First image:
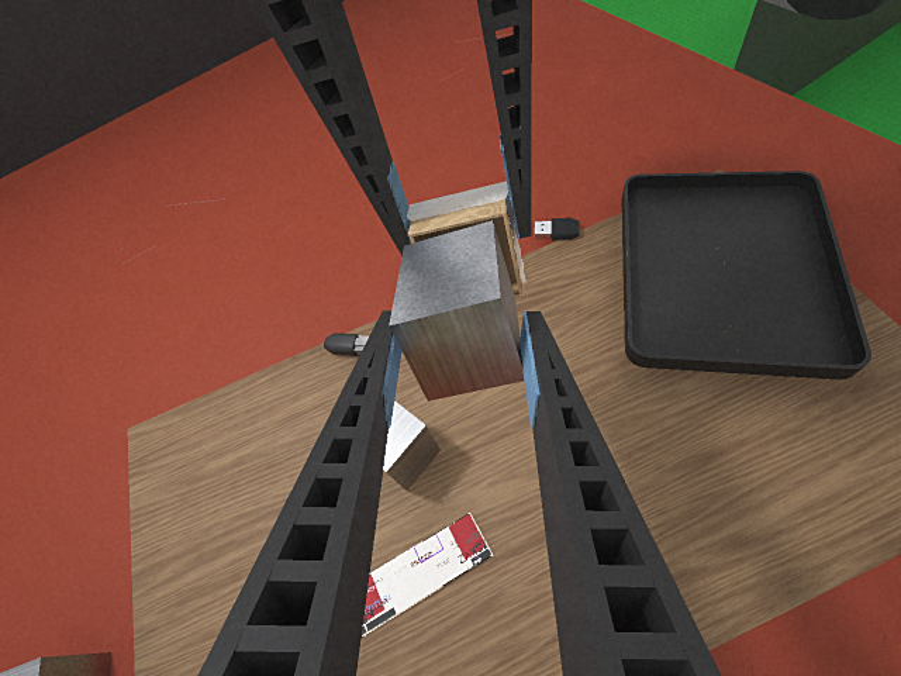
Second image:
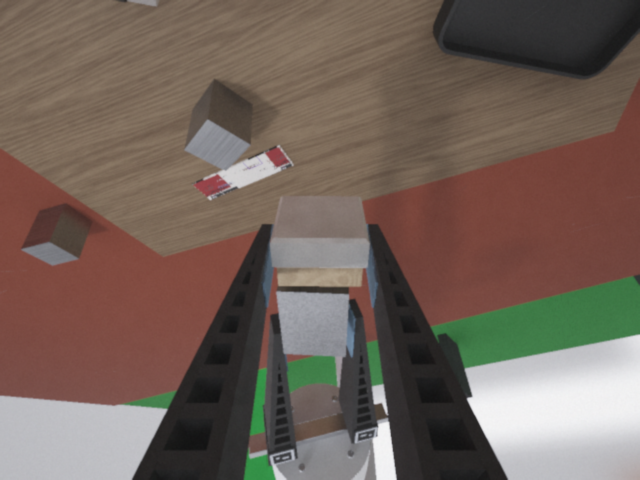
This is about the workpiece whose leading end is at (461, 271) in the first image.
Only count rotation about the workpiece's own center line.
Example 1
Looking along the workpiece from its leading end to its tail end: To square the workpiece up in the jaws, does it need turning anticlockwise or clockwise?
anticlockwise
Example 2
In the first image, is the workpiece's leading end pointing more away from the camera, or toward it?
away
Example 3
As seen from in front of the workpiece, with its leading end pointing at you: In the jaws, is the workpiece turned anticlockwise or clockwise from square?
clockwise
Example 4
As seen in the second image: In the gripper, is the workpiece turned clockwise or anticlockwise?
clockwise
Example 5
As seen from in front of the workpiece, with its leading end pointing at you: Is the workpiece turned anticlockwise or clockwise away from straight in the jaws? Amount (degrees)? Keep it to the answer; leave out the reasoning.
17 degrees clockwise
